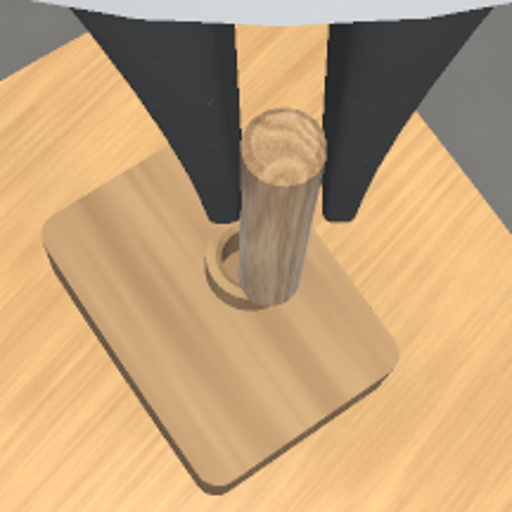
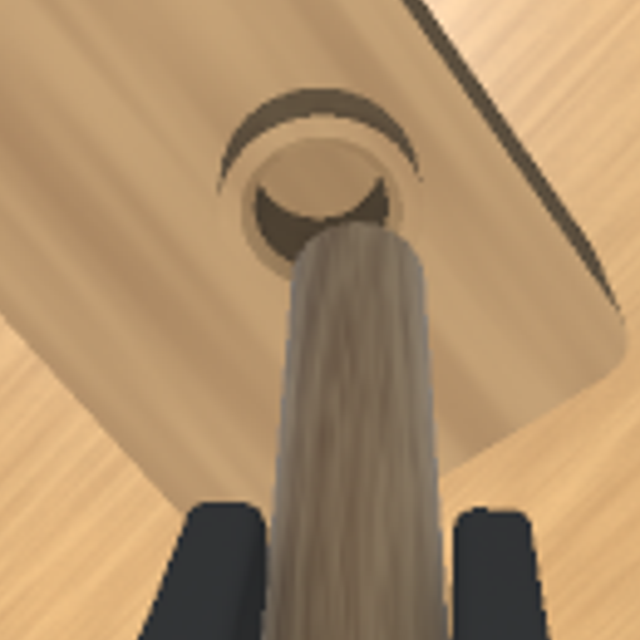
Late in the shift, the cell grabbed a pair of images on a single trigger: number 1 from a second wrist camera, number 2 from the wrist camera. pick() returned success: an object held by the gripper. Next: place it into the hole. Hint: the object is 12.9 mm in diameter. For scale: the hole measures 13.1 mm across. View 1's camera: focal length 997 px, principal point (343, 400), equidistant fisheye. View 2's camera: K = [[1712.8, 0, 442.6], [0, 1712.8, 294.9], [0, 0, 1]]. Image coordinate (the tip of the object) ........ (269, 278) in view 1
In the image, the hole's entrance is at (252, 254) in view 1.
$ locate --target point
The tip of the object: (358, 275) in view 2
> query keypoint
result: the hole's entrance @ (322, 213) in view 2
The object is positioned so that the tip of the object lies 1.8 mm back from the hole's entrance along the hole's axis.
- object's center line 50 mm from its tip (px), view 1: (279, 187)
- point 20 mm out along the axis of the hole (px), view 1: (259, 219)
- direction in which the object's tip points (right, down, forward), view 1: [-0.10, 0.18, 0.98]
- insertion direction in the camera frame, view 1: [-0.15, 0.21, 0.97]
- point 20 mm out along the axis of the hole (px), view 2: (328, 304)
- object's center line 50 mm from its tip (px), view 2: (356, 590)
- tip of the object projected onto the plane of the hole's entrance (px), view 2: (357, 268)
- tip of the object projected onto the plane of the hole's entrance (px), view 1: (268, 281)
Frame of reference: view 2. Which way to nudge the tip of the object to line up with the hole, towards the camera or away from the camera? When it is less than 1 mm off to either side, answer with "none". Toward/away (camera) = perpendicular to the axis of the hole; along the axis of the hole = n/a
towards
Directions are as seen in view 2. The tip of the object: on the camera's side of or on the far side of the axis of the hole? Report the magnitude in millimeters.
far side, 6.2 mm
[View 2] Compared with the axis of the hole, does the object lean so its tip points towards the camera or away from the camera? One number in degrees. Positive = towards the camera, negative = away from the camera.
+1
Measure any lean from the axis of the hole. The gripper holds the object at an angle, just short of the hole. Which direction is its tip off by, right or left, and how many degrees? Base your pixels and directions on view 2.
Right, 3 degrees
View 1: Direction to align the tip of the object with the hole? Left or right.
left
